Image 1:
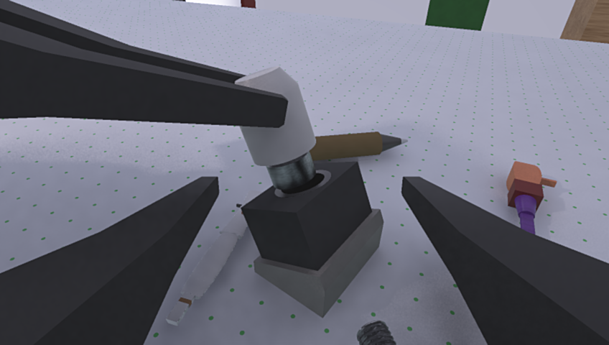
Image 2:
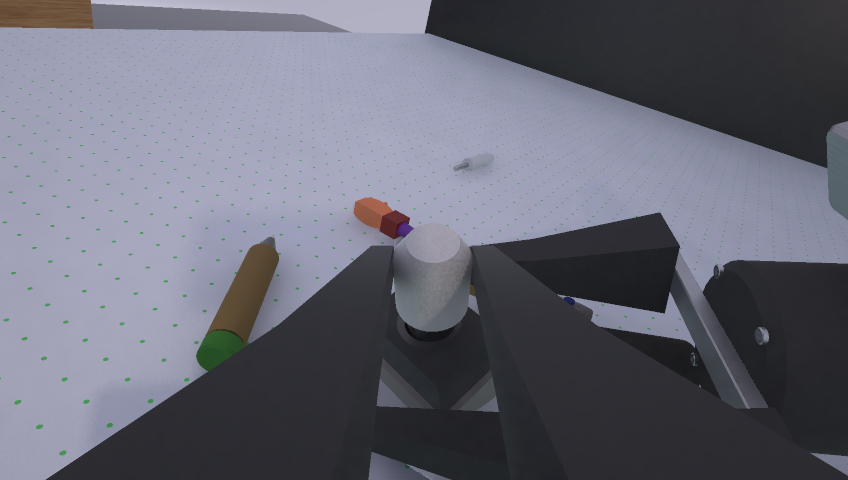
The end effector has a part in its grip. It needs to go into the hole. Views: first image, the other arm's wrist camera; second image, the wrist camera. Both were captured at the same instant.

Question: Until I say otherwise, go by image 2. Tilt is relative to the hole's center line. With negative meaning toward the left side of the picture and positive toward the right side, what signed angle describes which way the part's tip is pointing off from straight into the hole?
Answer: -5°
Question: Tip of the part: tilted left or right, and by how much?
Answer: Left by 5°
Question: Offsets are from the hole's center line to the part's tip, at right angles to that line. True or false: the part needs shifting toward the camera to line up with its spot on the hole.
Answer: False
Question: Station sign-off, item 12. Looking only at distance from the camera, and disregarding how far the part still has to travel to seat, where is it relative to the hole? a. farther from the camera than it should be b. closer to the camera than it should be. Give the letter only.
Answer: b
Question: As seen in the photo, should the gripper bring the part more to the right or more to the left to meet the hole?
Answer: It should bring it more to the left.
